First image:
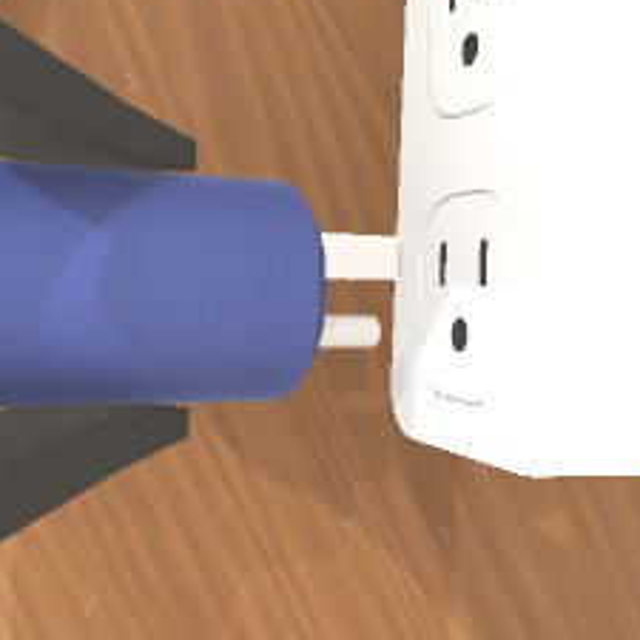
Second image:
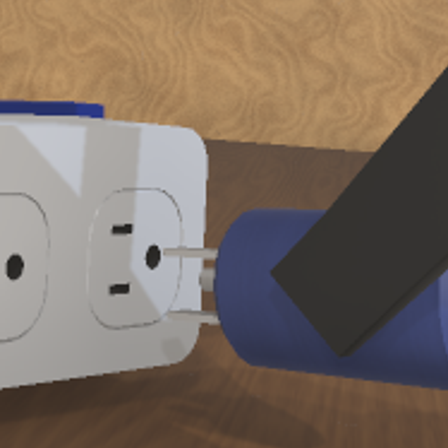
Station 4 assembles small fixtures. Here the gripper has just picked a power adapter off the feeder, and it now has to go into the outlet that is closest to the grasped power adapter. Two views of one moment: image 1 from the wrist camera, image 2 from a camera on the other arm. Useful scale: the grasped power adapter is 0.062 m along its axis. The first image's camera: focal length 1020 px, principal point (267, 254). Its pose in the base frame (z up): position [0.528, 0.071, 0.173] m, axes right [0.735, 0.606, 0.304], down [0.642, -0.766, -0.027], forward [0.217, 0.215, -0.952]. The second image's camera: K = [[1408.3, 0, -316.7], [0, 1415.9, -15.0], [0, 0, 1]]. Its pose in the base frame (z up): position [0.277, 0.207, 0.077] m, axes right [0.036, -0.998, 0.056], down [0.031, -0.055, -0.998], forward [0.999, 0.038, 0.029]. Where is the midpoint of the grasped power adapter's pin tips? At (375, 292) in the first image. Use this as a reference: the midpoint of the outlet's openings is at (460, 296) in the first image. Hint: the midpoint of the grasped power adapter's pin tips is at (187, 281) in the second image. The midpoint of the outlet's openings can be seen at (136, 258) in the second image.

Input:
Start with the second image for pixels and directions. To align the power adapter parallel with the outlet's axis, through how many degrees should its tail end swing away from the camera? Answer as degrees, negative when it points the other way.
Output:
0
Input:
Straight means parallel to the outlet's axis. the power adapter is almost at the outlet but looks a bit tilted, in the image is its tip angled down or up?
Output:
its tip is angled down.
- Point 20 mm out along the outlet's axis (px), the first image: (339, 290)
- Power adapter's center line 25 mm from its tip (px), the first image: (222, 289)
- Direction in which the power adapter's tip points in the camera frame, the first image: [0.91, 0.04, 0.41]
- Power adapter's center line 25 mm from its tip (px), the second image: (299, 289)
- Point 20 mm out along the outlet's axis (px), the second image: (217, 274)
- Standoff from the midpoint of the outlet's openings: 13.1 mm
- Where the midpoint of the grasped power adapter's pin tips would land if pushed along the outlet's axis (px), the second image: (135, 270)
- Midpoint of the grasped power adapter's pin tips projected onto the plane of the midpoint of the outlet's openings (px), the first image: (452, 296)
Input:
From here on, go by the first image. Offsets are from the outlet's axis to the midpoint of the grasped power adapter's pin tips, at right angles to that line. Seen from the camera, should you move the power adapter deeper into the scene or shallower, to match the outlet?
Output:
Shallower
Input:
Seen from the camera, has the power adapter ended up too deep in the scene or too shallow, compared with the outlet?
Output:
Too deep
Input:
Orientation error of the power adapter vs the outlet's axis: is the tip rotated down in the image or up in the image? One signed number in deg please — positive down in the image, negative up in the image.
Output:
-1
